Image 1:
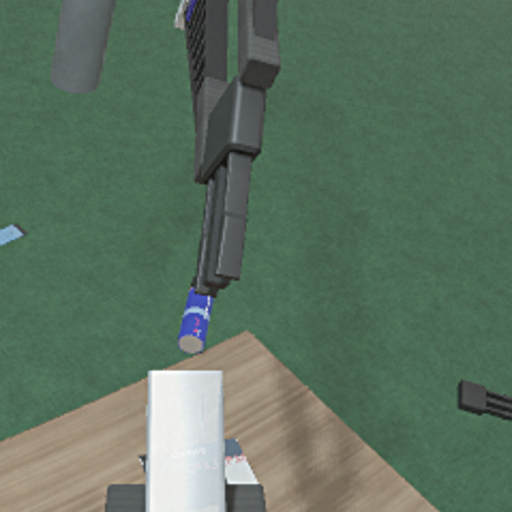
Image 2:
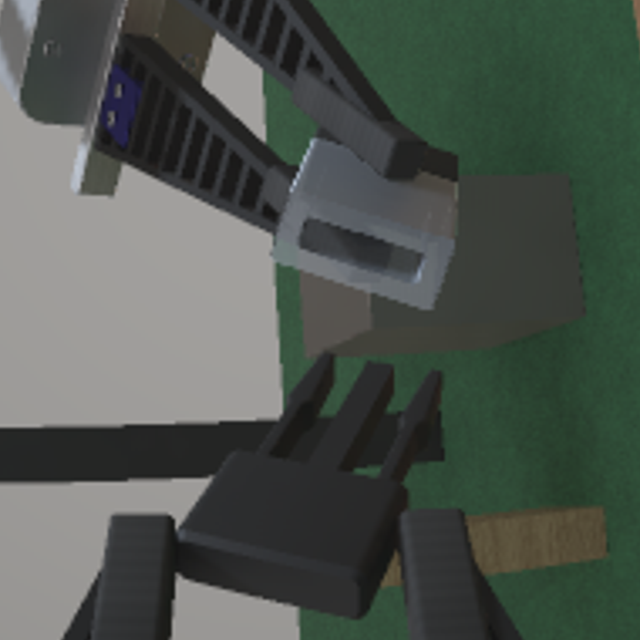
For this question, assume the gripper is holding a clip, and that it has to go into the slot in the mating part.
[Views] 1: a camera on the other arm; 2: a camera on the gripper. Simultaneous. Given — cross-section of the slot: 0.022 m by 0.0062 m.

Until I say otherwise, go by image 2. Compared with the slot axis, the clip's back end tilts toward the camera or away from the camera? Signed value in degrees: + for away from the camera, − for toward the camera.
6
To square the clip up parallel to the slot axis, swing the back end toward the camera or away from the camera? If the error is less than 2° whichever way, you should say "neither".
toward
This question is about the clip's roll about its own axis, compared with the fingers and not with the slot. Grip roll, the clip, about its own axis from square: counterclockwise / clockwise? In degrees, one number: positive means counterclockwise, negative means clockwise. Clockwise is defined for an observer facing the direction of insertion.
0
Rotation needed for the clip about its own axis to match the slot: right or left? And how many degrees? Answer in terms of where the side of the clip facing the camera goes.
right, 16°
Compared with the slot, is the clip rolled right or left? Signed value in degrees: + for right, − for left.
-16
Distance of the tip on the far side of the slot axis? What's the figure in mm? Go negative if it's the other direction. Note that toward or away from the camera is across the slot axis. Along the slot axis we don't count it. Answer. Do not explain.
8
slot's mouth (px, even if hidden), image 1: (185, 395)
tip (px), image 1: (215, 286)
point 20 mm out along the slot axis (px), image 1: (185, 306)
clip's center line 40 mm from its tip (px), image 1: (233, 131)
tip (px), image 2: (381, 376)
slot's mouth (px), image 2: (361, 250)
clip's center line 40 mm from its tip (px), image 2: (292, 533)
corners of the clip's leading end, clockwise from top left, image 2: (322, 351), (443, 371), (441, 401), (322, 381)
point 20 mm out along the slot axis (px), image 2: (350, 298)
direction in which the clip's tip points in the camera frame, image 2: [0.32, -0.29, 0.90]
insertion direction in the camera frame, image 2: [0.12, -0.23, 0.97]
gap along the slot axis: 29 mm
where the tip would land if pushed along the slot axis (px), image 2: (393, 299)
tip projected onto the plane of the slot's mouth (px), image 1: (218, 406)
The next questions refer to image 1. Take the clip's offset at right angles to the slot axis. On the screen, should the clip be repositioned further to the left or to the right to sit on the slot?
It should be repositioned further to the left.
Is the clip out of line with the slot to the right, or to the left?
right
